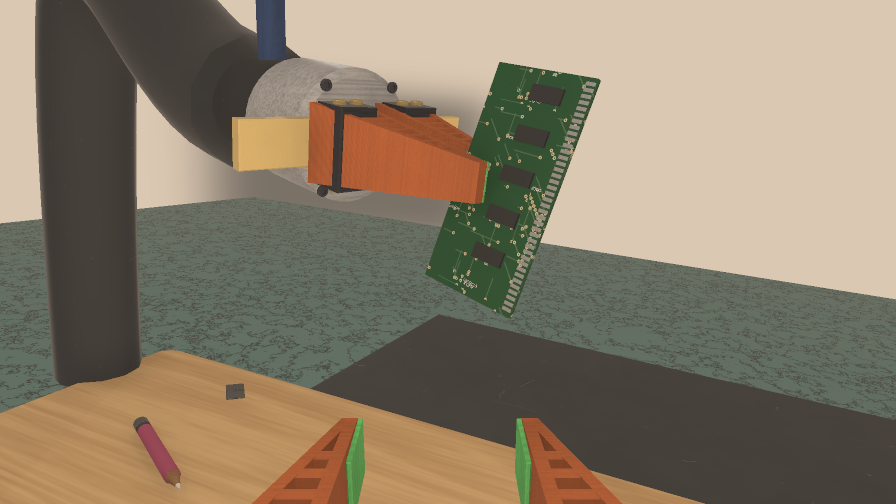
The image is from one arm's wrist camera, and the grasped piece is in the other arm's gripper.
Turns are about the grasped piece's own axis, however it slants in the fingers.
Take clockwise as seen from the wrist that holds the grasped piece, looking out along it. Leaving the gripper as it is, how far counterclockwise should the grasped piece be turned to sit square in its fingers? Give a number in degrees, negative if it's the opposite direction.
-18
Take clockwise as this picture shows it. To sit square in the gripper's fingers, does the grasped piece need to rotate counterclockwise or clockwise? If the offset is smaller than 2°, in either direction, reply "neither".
Counterclockwise
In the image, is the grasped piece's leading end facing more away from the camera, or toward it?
Toward
